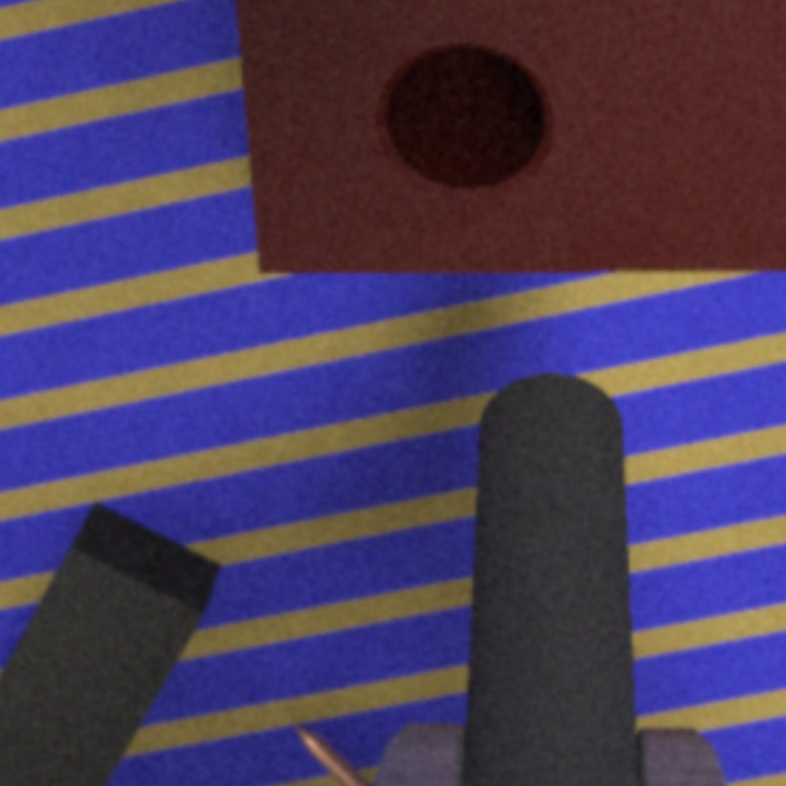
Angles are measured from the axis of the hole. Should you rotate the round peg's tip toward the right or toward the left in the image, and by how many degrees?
Toward the right, 2°
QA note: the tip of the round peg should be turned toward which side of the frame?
Right
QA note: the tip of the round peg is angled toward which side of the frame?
Left
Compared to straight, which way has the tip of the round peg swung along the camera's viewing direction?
Toward the camera
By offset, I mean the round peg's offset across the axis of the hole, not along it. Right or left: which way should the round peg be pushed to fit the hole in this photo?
It should be pushed to the left.
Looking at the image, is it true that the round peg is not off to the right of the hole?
No
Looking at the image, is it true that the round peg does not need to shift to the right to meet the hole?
Yes
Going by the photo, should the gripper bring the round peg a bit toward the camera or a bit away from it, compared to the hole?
A bit toward the camera, 15.9 mm.
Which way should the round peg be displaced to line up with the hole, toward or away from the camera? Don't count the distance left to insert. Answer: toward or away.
toward
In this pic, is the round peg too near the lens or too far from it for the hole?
Too far
